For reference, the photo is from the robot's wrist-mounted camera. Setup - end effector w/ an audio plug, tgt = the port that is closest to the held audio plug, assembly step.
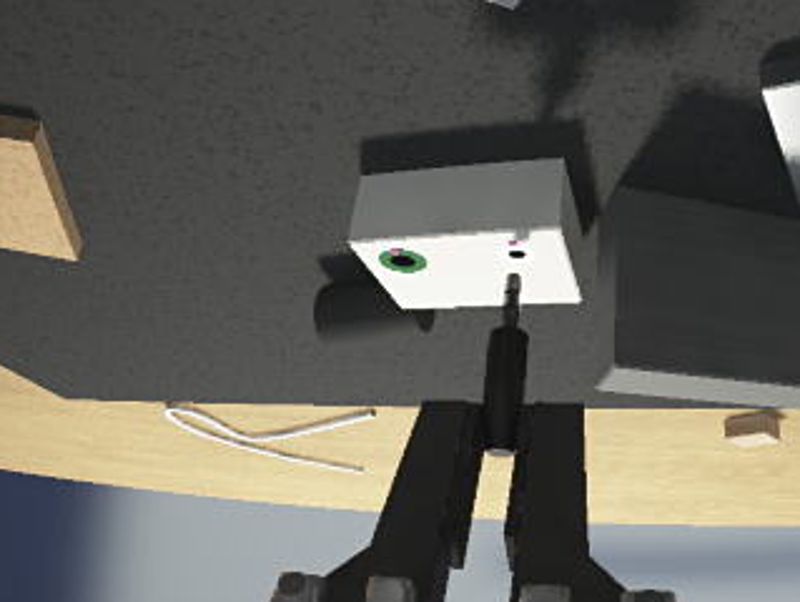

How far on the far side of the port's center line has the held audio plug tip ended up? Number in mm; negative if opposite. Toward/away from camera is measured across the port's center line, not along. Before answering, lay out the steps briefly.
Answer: Tip at [513, 275], port at [516, 254]
Gap along the axis ≈ 5.9 mm
Pushed straight in, it lands at [515, 250]
Its miss has a component of 3.6 px toward the camera
Scale that way ≈ 2.3 px/mm
Offset = 3.6 / 2.3 = 1.6 mm
Answer: -1.6
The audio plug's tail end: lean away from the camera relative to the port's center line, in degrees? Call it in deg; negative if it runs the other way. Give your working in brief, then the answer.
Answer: If it were straight, the audio plug would be seen about 63° from end-on
It's seen about 58° from end-on
Its tail end leans 63 - 58 = 5° toward the camera, so its tip points away from the camera
Answer: -5
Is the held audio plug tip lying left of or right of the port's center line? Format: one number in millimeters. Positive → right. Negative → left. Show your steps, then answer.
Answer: Tip at [513, 275], port at [516, 254]
Gap along the axis ≈ 5.9 mm
Pushed straight in, it lands at [515, 250]
Its miss has a component of 1.2 px left
Scale that way ≈ 4.74 px/mm
Offset = 1.2 / 4.74 = 0.3 mm
Answer: -0.3
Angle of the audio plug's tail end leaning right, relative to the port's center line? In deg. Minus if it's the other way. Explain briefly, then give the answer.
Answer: Tip at [513, 275]
30 mm back along its center line: [502, 411]
If it were straight, that would be at [504, 415]
The difference has a component of 2.1 px left
At about 5.26 px/mm, that's 2.1 / 5.26 = 0.4 mm
Its tail end leans asin(0.4 / 30) = 1° that way, so its tip points right
Answer: -1
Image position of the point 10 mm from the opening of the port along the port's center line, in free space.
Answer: [513, 296]
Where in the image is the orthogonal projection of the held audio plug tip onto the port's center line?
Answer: [514, 278]
